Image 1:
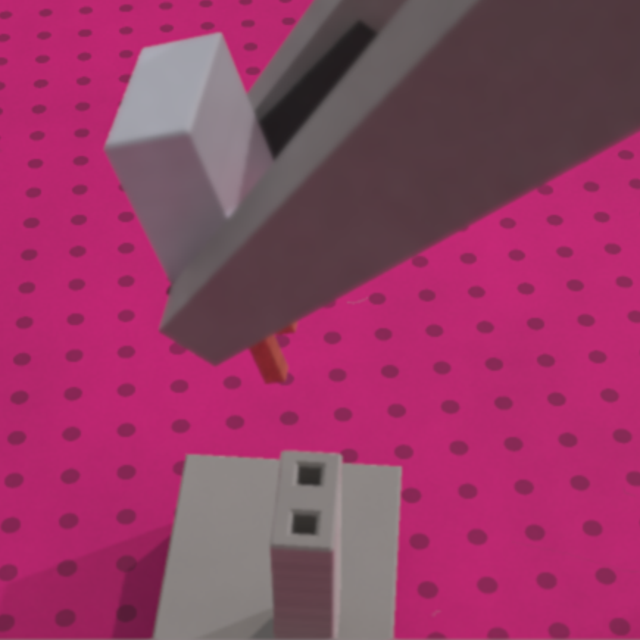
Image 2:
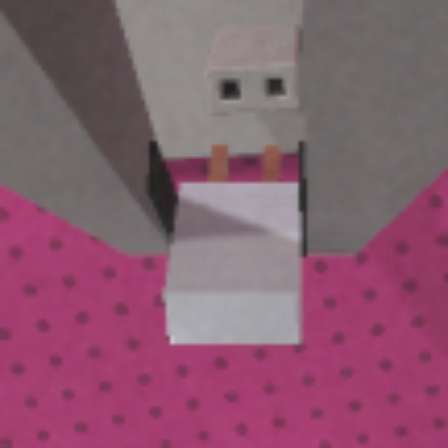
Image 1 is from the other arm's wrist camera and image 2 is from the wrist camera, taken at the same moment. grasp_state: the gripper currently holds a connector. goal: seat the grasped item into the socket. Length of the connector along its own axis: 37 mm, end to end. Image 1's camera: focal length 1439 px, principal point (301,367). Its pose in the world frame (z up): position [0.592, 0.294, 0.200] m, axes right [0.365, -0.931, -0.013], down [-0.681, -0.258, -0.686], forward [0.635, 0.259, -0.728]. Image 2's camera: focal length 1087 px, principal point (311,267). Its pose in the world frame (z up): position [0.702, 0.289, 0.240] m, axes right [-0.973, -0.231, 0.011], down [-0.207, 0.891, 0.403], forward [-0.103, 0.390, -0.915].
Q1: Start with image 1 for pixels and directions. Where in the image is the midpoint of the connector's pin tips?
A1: (282,350)
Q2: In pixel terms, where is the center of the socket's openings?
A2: (306,497)
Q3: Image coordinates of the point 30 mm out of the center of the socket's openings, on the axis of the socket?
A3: (304,335)
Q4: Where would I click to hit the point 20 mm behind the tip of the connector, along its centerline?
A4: (223,220)
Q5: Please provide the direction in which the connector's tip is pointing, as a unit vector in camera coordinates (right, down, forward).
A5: [0.31, 0.69, 0.66]
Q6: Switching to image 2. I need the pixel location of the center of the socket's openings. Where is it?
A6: (253,89)
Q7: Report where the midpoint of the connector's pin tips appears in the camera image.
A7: (246,151)
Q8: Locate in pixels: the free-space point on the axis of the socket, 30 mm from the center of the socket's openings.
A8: (245,140)
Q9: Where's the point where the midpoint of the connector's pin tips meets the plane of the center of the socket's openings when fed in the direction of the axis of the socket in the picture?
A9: (253,104)
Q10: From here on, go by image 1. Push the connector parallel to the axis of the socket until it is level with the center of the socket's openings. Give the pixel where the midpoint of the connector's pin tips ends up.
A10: (286,495)
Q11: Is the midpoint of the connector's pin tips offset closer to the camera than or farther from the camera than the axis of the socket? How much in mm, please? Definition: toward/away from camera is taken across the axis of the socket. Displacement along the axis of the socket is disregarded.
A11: 0.5 mm farther
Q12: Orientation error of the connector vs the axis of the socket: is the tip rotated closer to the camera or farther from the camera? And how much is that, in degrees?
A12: 3.5 degrees closer
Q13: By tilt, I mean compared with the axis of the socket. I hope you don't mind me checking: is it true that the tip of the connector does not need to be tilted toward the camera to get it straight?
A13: Yes
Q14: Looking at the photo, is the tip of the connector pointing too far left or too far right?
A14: It's pointing too far right.
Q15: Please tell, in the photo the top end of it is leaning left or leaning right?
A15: left
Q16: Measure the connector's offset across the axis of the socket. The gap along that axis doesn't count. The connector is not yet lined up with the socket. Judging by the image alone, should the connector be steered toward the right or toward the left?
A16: Toward the right
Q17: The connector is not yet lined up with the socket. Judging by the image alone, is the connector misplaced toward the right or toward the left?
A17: Toward the left
